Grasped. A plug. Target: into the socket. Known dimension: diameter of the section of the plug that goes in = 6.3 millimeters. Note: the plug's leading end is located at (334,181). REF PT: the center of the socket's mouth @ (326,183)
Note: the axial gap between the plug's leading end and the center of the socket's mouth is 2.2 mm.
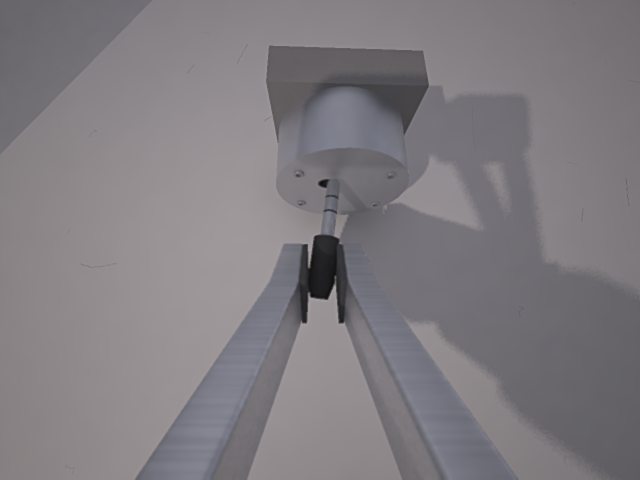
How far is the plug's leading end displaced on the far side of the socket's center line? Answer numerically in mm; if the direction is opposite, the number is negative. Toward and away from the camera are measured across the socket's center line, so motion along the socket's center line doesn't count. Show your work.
Leading end at (334,181), socket at (326,183)
Gap along the axis ≈ 2.2 mm
Pushed straight in, it lands at (334,177)
Its miss has a component of 5.6 px toward the camera
Scale that way ≈ 1.03 px/mm
Offset = 5.6 / 1.03 = 5.4 mm
Answer: -5.4

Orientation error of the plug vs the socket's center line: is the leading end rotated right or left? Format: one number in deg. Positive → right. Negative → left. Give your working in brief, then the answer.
Leading end at (334,181)
50 mm back along its center line: (321,282)
If it were straight, that would be at (336,283)
The difference has a component of 15.1 px left
At about 2.3 px/mm, that's 15.1 / 2.3 = 6.6 mm
Its rear end leans asin(6.6 / 50) = 8° that way, so its leading end points right
Answer: 8
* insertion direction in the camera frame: [0.00, -0.95, 0.30]
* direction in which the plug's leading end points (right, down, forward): [0.13, -0.95, 0.30]
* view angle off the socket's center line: 60°
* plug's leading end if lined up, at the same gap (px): (326,187)
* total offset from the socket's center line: 6.7 mm
